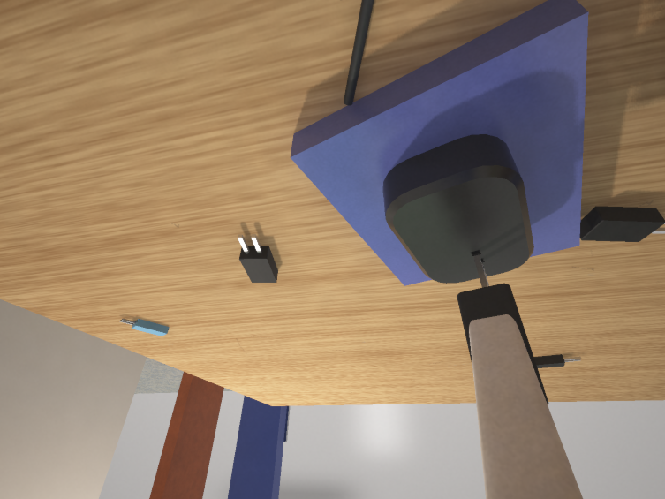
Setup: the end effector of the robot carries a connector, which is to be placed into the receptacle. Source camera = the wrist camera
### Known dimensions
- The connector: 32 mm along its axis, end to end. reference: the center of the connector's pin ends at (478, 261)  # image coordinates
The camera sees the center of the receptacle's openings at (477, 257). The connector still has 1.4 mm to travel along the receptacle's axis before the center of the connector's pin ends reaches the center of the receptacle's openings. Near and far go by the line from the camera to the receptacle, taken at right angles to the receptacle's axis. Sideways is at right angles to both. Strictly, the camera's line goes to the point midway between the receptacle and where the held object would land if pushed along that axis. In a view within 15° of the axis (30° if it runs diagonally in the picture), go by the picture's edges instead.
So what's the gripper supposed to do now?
It's lined up and straight, so guide it straight in.
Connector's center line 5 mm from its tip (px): (482, 276)
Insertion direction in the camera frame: [0.02, -0.82, 0.57]
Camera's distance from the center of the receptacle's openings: 10.4 cm
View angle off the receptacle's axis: 60°
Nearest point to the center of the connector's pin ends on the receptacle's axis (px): (478, 261)
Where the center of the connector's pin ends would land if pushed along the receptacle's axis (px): (477, 257)
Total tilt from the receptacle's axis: 0°
